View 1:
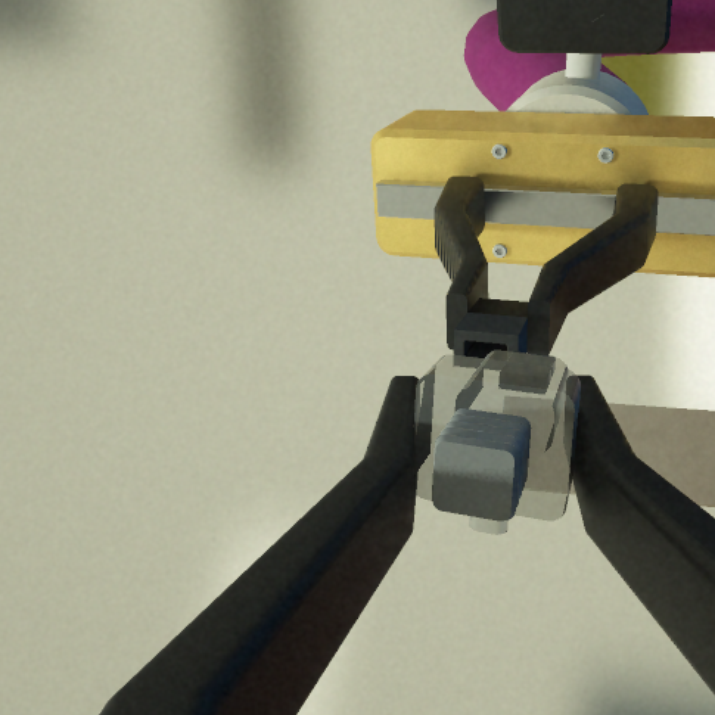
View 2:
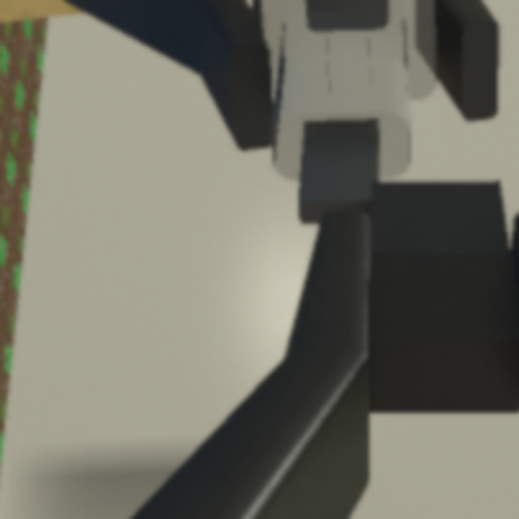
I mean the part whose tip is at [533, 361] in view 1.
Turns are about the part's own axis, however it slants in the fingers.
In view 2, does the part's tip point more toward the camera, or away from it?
Toward
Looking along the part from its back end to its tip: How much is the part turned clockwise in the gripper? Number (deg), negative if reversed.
+4
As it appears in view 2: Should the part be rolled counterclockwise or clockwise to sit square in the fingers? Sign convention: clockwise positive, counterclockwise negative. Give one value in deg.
+4
